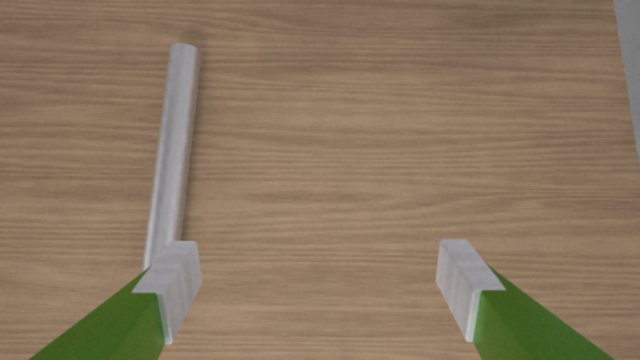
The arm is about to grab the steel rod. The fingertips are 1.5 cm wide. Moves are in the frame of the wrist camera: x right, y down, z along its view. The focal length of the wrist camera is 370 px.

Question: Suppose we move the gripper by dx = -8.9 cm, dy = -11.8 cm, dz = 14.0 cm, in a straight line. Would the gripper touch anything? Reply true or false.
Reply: false

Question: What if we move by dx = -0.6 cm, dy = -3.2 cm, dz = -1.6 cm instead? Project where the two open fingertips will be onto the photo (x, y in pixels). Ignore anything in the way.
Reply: (164, 172) and (434, 170)

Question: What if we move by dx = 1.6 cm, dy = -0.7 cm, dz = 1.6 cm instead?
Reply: (253, 237) and (465, 235)

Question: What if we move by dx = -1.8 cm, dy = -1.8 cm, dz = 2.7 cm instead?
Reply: (178, 206) and (375, 205)
